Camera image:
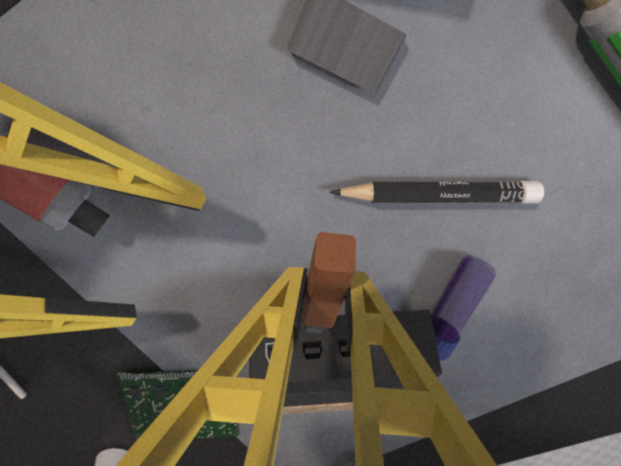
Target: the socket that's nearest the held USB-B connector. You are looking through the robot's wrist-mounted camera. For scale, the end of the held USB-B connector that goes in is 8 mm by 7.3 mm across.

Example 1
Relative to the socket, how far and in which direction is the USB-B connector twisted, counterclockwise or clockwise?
It's twisted 8° clockwise.

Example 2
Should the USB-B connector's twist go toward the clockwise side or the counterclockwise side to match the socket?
counterclockwise

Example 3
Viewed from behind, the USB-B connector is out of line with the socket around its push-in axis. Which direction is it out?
Clockwise

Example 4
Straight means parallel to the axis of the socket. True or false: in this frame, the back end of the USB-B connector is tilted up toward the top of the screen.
True

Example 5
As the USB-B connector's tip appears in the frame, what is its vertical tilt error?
Tip tilted down

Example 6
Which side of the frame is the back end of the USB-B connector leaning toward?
Right

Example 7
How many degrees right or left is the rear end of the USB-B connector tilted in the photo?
6° right.

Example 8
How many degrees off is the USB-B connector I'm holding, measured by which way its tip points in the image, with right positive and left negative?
-6°

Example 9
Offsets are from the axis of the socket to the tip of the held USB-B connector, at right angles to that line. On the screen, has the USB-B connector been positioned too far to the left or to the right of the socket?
It has been positioned too far to the right.

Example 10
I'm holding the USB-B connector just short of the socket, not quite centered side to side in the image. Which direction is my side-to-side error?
Rightward.

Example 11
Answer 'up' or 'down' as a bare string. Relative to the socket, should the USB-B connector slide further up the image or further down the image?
down

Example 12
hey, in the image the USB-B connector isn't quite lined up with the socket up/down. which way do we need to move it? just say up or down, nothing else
down

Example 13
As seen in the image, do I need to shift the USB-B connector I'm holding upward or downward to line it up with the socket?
downward
